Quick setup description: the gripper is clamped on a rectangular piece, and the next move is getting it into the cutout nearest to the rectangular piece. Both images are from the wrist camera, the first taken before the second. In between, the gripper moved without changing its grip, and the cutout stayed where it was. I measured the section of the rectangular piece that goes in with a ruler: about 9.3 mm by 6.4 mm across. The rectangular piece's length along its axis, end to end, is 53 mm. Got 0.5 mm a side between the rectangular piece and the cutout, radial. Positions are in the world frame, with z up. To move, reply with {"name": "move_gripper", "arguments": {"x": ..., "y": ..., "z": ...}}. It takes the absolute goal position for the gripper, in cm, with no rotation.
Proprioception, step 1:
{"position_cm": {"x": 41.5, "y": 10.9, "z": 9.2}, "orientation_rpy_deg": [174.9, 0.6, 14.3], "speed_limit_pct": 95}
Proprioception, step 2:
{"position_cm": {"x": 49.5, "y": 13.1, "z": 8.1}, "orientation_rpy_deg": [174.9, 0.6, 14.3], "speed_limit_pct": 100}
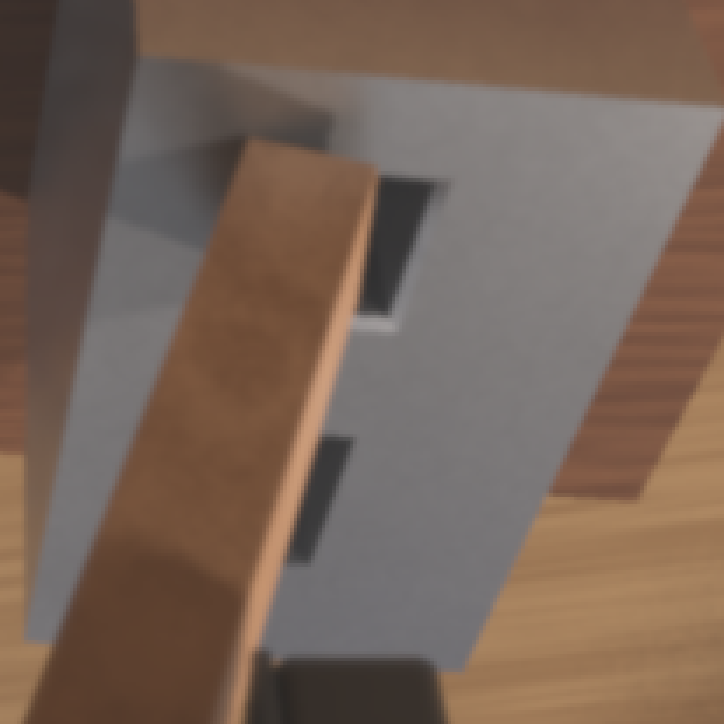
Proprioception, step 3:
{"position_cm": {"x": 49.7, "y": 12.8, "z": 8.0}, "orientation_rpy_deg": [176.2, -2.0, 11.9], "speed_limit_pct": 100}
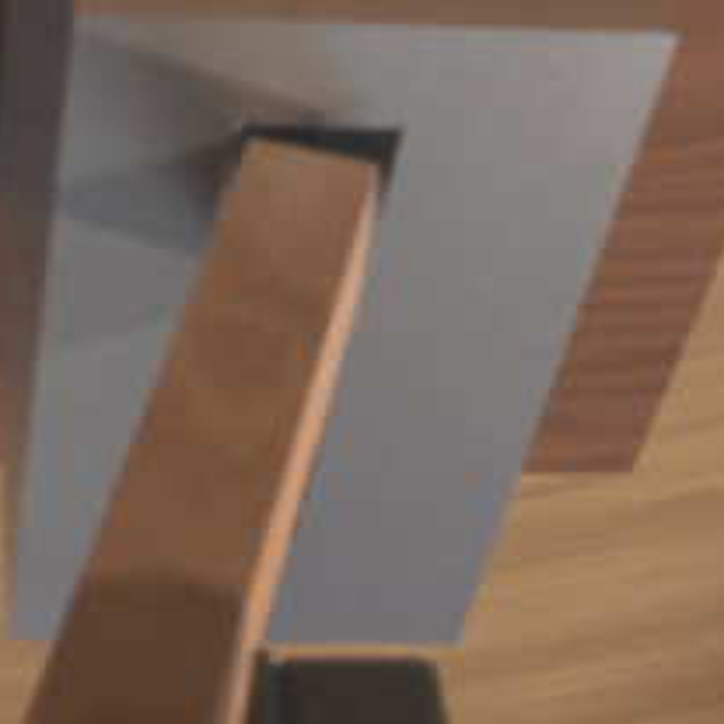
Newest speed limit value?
100%

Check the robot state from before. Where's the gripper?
{"x": 49.7, "y": 12.8, "z": 8.0}
